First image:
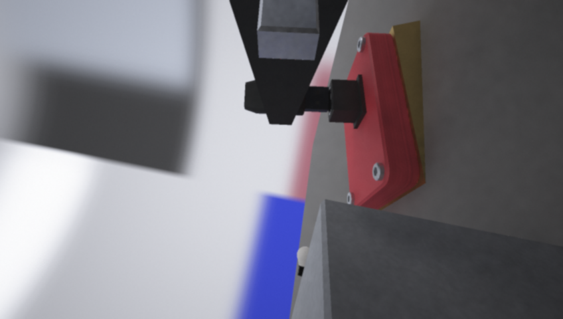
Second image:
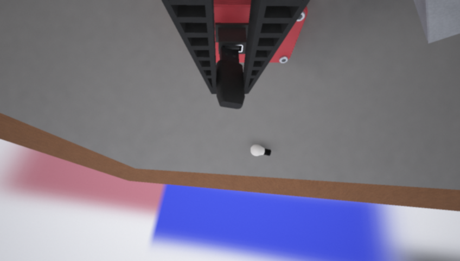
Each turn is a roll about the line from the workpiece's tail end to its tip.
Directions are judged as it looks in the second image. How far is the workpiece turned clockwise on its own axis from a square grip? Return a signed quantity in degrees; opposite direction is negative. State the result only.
17
